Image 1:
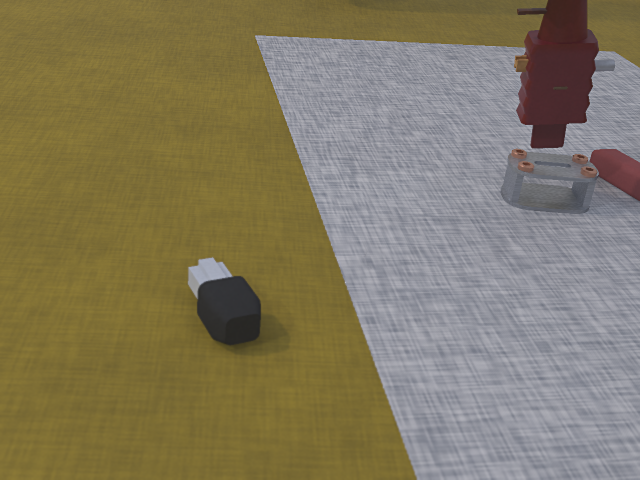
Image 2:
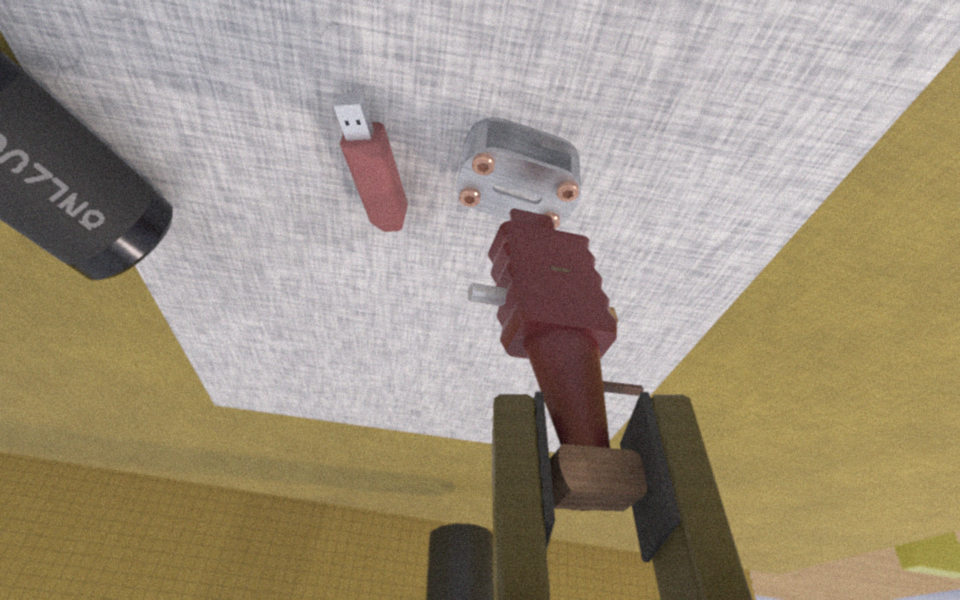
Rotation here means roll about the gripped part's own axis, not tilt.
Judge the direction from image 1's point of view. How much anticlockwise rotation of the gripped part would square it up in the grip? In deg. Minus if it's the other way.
+18
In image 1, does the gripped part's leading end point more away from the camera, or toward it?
Away
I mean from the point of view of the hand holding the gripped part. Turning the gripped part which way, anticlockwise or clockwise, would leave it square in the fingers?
Anticlockwise
